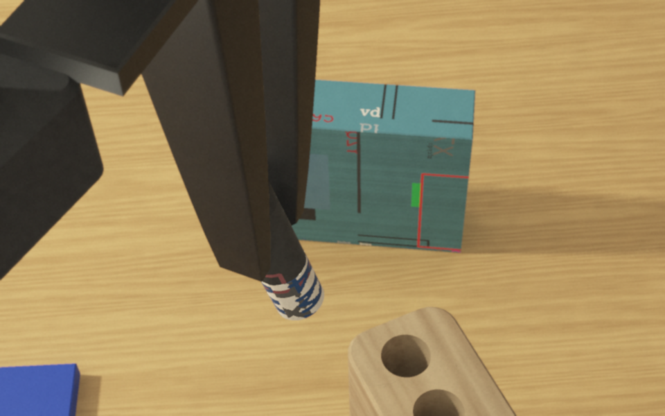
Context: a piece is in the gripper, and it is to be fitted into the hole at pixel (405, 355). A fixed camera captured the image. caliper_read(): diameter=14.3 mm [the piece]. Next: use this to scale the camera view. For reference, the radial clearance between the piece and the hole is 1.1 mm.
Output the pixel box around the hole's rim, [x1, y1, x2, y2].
[381, 334, 430, 377]
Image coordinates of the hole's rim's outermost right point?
(430, 355)
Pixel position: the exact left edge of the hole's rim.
(380, 356)
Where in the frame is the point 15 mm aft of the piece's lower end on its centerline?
(284, 269)
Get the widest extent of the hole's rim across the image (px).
50
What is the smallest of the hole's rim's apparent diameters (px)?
43
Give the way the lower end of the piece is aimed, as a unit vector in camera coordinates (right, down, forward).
[0.28, 0.62, 0.74]
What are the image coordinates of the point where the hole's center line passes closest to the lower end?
(410, 258)
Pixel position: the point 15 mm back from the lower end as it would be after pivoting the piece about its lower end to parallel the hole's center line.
(297, 268)
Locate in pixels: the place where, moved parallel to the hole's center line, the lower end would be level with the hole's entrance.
(308, 394)
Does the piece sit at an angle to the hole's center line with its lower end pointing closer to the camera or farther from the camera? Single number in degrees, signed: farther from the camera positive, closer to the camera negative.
-0.5
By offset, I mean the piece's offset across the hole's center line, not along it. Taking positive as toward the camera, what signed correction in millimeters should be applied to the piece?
-14 mm
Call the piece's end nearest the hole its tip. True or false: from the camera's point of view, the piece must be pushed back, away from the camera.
True
